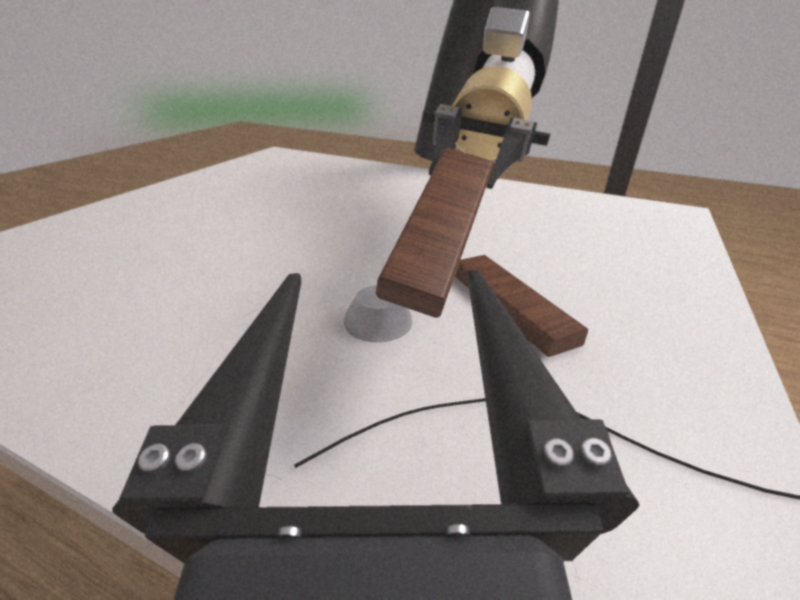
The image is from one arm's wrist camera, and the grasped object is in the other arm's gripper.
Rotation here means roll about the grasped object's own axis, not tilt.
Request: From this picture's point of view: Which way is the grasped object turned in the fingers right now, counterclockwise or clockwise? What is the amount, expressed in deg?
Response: clockwise, 6°
